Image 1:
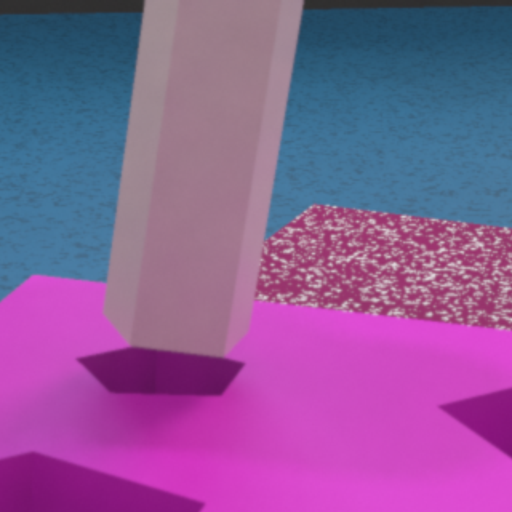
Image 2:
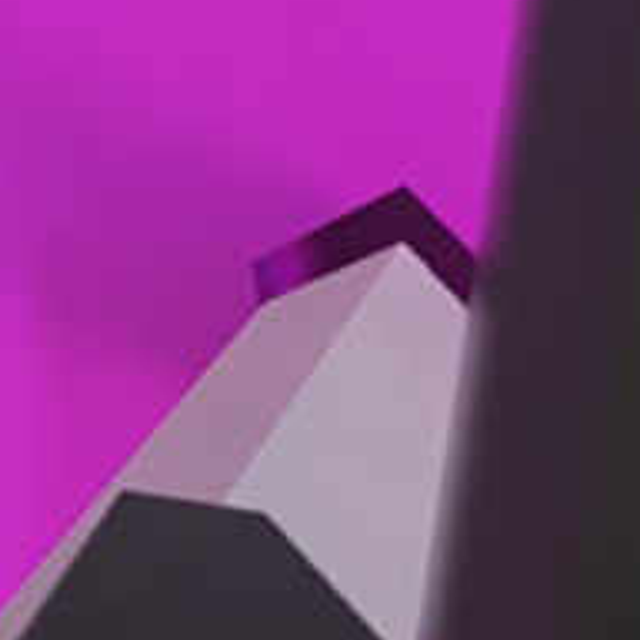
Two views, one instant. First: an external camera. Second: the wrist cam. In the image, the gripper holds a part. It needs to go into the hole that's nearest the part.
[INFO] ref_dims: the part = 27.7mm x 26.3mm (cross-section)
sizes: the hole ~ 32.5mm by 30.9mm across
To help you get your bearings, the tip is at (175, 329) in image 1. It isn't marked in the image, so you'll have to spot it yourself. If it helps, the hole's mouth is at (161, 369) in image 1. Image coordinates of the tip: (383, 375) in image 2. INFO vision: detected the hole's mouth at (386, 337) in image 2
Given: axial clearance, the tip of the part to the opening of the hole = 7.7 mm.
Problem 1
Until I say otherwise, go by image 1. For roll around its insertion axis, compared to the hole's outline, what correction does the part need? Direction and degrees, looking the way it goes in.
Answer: Counterclockwise 2°

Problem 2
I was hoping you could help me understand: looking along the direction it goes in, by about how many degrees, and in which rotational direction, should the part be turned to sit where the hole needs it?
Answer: 2° counterclockwise

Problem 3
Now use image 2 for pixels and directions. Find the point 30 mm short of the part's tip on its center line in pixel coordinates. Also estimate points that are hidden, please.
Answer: (317, 490)

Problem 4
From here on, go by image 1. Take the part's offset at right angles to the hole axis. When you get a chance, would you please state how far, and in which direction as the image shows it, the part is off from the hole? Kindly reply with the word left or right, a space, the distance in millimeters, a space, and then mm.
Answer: right 2.2 mm

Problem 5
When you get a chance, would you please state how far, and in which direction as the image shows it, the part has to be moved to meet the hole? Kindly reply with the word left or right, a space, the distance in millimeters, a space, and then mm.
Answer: left 2.2 mm

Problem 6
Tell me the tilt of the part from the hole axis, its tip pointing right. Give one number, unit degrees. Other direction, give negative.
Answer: -5

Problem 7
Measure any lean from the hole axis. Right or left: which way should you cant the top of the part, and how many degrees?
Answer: Left, 5 degrees

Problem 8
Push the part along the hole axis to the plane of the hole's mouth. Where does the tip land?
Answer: (173, 368)

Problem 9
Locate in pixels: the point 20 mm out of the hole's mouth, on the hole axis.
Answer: (166, 268)

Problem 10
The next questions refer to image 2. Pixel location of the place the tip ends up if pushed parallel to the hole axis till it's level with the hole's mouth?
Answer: (396, 358)

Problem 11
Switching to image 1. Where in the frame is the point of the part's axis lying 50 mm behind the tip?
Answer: (215, 68)

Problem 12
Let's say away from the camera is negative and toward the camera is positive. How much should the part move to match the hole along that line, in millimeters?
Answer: +0.9 mm
